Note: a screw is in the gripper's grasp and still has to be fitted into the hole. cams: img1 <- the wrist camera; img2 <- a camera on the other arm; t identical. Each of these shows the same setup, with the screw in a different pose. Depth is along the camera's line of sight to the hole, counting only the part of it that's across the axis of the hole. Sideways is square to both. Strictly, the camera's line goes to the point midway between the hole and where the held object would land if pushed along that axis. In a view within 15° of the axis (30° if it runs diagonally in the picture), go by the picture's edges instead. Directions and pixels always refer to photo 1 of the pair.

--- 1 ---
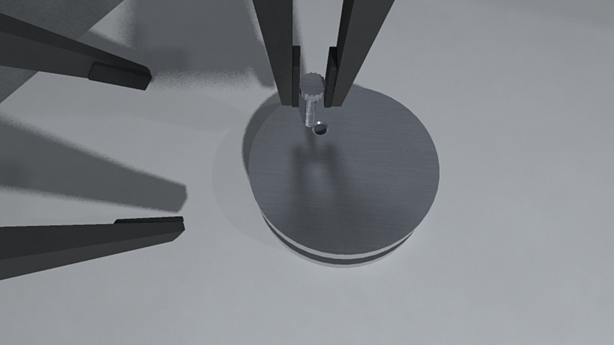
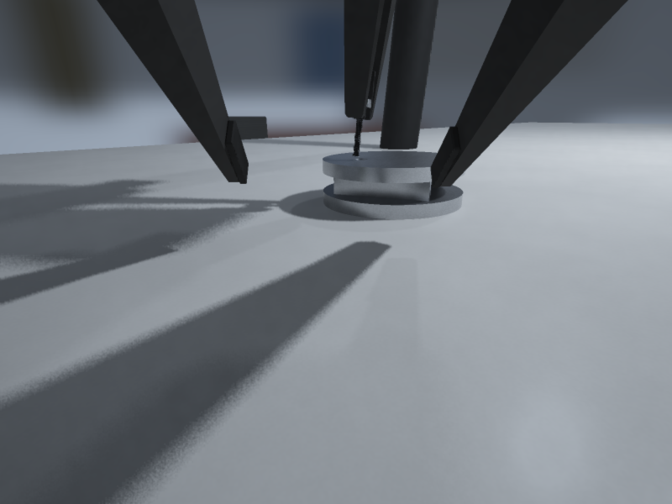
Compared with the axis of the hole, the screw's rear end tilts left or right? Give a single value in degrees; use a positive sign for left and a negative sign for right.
-4
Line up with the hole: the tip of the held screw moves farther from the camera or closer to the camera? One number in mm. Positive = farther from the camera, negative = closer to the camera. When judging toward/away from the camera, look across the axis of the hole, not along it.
-1.6
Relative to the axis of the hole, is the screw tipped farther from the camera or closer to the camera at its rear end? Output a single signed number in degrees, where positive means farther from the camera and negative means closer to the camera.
-5

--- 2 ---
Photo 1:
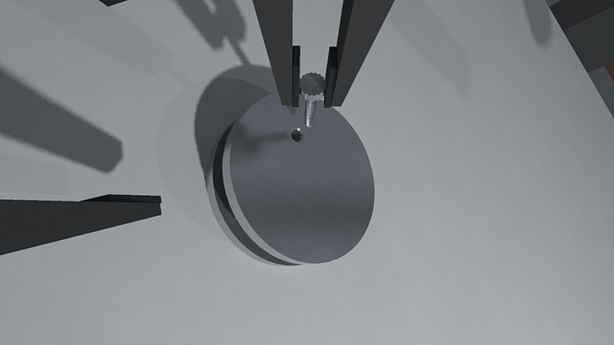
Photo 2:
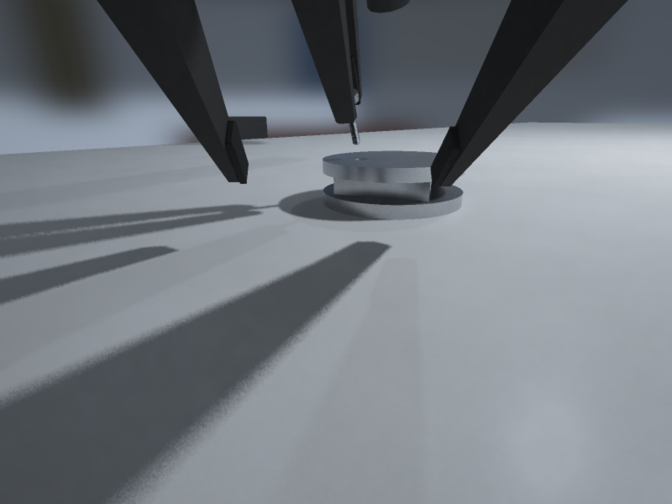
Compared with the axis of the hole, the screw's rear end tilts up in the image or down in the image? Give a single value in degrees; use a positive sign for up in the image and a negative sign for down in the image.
23
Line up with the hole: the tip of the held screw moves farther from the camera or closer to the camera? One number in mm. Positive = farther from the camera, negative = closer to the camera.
-1.7
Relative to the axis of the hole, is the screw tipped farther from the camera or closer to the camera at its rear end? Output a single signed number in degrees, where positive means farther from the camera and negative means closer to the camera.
-25

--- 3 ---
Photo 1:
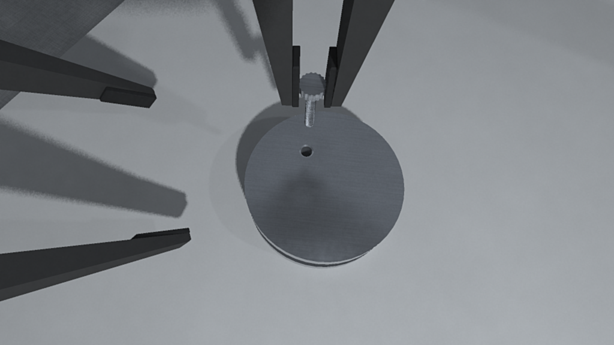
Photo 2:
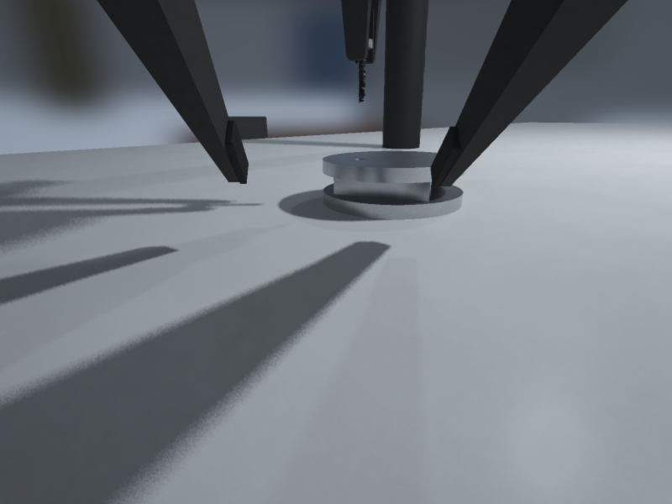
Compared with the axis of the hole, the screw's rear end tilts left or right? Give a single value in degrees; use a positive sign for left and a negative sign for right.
0
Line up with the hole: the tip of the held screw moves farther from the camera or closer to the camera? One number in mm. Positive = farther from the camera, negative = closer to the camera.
0.0
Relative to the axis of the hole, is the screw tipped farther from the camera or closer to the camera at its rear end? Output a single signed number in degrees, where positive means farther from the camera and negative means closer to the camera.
0
